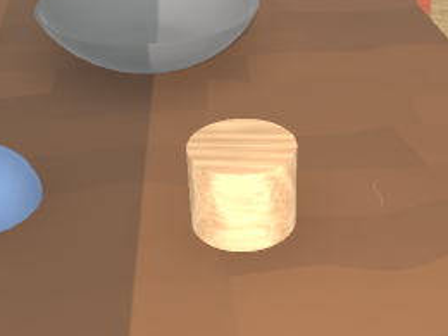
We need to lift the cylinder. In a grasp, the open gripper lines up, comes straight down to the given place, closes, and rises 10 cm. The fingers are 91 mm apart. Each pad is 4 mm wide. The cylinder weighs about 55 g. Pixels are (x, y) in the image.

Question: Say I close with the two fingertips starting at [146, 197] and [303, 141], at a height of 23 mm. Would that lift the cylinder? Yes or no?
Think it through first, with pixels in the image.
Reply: Way in: clear.
The fingers overlap it by 20 mm from their tips.
Width at the pads: 47 mm
Once gripped, the pads press on it about 20° from head-on.
Weight: about 55 g
Center of mass: [243, 183], 13 mm horizontally from the middle of where it's gripped
The pads can hold that.
Answer: Yes
